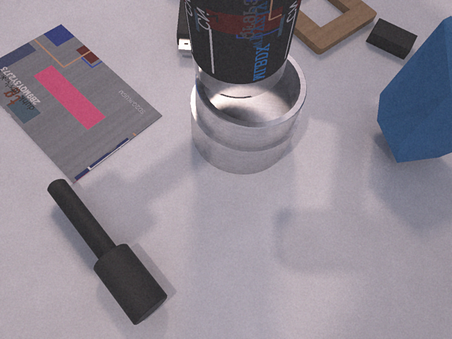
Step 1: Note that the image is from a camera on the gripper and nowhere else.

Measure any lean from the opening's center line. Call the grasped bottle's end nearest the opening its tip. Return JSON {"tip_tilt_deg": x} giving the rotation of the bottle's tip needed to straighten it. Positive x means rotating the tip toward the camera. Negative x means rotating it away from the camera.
{"tip_tilt_deg": 6}

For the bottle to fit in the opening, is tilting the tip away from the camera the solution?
No

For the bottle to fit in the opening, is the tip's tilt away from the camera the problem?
Yes

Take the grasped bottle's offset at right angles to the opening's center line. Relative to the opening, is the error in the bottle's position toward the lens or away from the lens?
Away from the lens

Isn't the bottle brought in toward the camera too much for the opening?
No

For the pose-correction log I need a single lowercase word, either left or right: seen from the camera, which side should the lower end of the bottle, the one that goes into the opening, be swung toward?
left

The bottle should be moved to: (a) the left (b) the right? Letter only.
b
